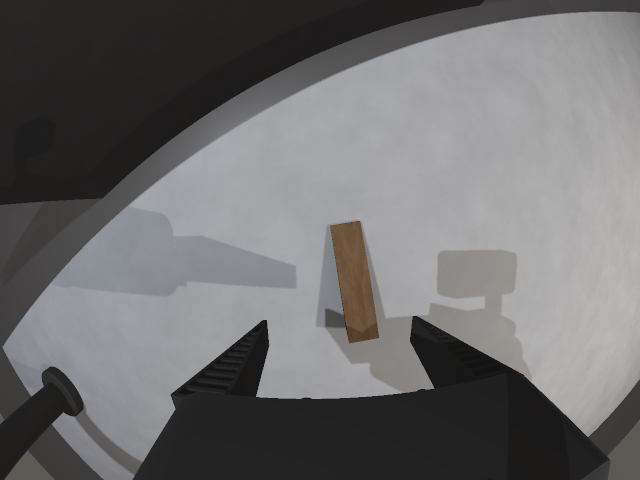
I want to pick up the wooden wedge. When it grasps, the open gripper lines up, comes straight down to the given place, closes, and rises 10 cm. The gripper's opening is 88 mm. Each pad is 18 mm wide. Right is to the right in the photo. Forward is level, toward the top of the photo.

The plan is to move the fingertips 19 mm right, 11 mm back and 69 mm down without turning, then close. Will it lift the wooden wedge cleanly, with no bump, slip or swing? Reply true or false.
true

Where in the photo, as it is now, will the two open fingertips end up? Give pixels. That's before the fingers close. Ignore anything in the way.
[304, 307] and [405, 303]
